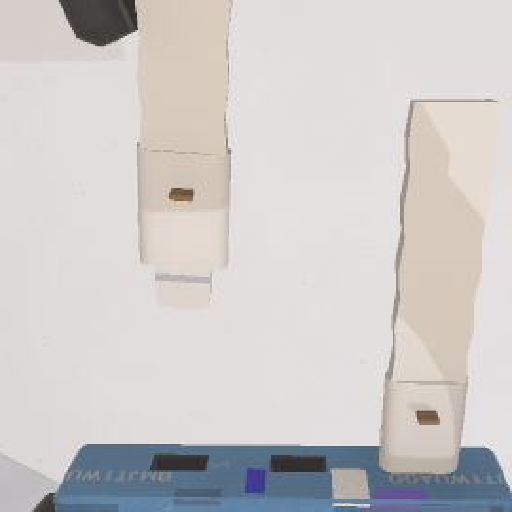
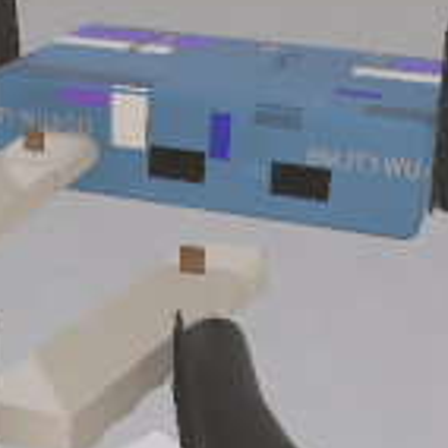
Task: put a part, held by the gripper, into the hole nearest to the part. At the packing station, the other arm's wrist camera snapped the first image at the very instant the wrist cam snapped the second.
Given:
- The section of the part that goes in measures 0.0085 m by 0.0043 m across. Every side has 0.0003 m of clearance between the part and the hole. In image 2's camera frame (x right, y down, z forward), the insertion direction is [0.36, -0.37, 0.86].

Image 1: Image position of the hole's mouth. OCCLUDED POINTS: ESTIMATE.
[179, 462]
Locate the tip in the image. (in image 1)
[184, 304]
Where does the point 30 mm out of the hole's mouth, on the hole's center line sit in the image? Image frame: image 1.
[165, 300]
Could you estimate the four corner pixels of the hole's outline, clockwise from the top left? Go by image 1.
[156, 455], [206, 456], [203, 470], [151, 469]
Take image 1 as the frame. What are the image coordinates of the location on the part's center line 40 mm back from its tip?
[184, 23]
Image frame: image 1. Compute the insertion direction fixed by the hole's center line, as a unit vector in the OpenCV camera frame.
[0.00, 0.87, 0.50]
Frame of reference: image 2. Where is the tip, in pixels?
[239, 257]
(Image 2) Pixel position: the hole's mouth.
[299, 181]
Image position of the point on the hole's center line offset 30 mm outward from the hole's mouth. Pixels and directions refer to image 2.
[253, 243]
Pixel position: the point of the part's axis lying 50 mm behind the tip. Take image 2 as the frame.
[89, 374]
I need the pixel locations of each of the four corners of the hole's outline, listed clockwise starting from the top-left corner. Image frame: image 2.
[273, 163], [328, 171], [326, 199], [271, 192]
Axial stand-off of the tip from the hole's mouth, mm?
28 mm
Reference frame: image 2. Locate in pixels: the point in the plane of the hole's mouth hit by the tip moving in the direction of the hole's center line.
[283, 198]
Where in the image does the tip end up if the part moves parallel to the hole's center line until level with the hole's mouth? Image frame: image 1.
[195, 453]
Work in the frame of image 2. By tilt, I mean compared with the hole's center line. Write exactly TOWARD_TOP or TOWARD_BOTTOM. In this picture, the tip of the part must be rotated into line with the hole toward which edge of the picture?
TOWARD_TOP
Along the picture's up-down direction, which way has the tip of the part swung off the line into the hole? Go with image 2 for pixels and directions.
Downward
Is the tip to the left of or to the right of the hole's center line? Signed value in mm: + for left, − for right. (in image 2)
2
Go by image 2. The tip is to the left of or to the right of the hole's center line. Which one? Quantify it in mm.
left, 2 mm
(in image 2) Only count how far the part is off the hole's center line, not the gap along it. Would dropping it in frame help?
No
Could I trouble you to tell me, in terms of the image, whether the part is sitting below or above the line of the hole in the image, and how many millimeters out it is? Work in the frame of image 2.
Below, 3 mm
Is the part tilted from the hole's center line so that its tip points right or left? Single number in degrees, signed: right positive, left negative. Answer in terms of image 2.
5
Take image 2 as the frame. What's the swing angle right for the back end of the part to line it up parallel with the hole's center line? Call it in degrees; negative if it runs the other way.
5
